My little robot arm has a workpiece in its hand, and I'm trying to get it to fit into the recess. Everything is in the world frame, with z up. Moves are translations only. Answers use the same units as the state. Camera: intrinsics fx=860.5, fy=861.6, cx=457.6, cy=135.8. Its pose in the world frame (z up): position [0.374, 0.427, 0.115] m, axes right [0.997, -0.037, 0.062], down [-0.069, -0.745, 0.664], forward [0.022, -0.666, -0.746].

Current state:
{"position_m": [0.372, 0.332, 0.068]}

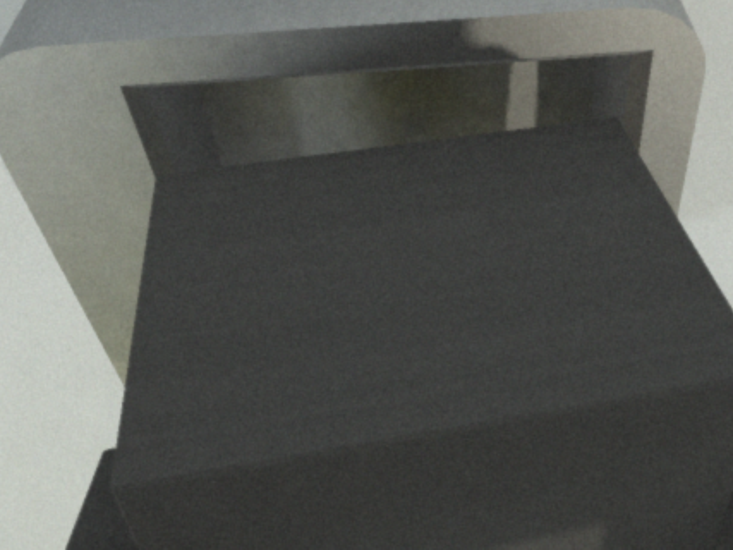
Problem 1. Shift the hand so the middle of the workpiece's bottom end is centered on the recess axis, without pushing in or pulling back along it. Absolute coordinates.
[0.373, 0.337, 0.068]

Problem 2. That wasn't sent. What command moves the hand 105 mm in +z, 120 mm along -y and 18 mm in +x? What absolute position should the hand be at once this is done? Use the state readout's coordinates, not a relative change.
[0.390, 0.212, 0.173]
